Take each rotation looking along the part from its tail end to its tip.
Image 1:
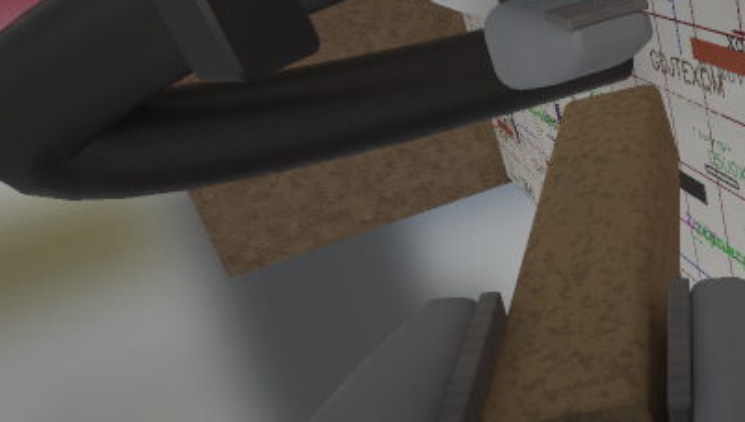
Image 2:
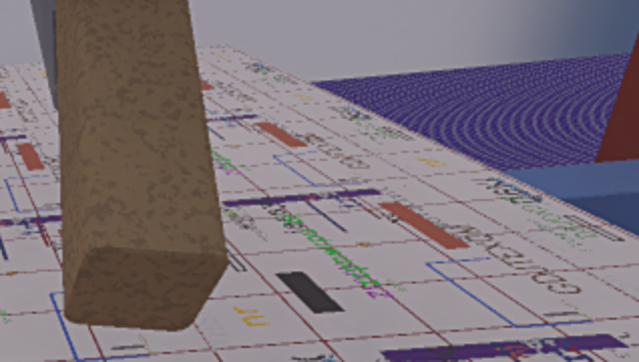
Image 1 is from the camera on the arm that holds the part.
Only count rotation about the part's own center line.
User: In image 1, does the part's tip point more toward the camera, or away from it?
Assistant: Away
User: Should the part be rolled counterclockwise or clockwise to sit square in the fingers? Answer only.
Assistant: Clockwise
